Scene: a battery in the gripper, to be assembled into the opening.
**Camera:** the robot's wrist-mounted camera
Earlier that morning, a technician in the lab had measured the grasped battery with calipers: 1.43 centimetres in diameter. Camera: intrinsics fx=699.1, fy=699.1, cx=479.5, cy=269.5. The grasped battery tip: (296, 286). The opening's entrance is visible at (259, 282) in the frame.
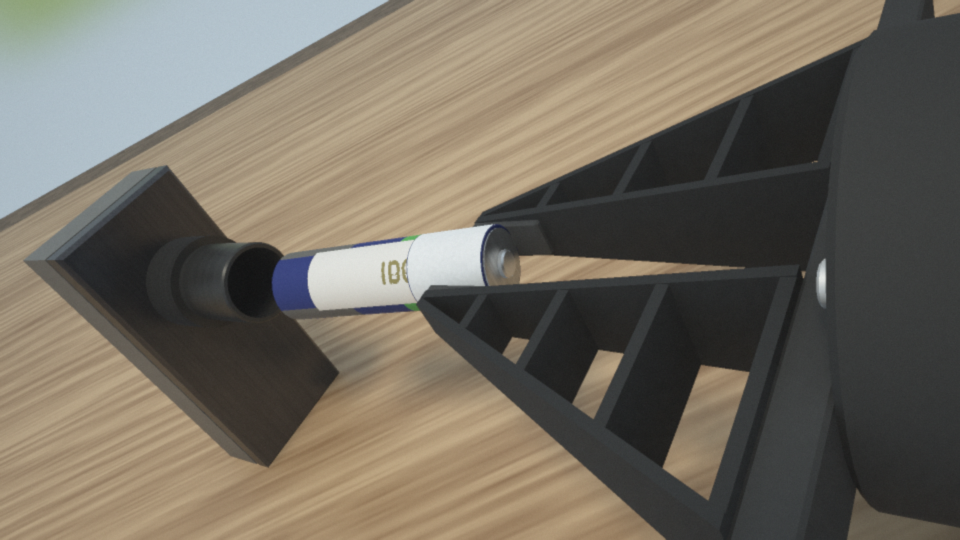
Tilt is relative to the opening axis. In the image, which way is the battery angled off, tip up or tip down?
Tip down
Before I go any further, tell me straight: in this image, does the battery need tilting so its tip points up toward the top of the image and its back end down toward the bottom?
Yes
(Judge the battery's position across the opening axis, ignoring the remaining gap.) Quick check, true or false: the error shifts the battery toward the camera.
False
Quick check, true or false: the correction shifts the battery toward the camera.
True
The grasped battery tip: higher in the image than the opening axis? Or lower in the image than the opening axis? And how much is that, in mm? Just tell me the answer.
Lower, 1 mm
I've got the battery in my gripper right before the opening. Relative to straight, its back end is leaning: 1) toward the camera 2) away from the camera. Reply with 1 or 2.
2
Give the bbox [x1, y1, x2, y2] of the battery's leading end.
[270, 252, 320, 319]
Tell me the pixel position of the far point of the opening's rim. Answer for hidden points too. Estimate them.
(289, 283)
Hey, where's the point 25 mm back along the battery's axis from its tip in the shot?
(390, 276)
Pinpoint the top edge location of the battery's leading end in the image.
(295, 252)
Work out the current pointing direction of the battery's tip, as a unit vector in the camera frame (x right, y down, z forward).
[-0.86, 0.09, 0.51]
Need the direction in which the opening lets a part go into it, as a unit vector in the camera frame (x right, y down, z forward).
[-0.77, 0.00, 0.64]
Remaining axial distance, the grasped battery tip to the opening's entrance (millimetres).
13 mm
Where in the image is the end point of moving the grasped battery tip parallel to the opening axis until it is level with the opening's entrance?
(262, 285)
